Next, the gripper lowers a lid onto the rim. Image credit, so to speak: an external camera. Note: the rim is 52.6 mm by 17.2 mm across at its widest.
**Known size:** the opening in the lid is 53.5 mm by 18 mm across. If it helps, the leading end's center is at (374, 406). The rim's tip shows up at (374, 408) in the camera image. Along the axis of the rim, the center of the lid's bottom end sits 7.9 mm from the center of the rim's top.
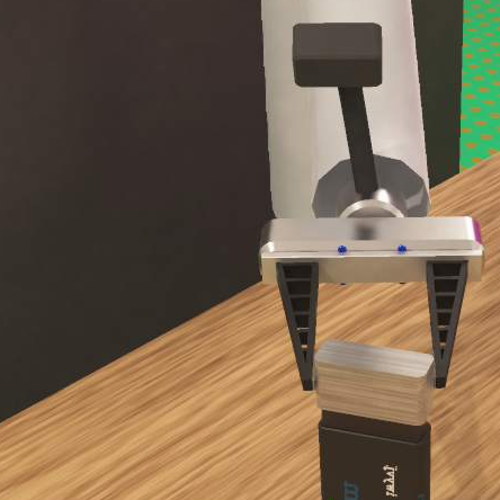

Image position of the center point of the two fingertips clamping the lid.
(374, 384)

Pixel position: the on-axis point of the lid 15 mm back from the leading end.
(374, 381)

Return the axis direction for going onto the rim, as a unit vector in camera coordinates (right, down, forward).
[-0.02, 0.85, 0.52]

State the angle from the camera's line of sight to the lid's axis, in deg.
55

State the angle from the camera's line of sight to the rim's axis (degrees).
55

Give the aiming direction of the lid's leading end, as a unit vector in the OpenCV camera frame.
[-0.02, 0.86, 0.52]

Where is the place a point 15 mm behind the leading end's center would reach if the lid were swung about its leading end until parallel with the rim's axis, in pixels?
(374, 381)

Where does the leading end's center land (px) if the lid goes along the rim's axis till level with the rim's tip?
(374, 418)

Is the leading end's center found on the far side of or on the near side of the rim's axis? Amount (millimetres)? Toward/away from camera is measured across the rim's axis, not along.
8.8 mm to the near side

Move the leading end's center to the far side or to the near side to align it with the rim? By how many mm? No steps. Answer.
8.8 mm to the far side

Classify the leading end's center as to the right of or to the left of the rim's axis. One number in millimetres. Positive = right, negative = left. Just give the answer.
0.2

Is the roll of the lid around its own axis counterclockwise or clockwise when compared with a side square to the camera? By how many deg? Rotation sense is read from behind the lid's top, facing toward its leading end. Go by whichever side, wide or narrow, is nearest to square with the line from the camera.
18° clockwise

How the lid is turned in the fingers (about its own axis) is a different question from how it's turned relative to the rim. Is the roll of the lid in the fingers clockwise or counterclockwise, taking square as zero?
Clockwise
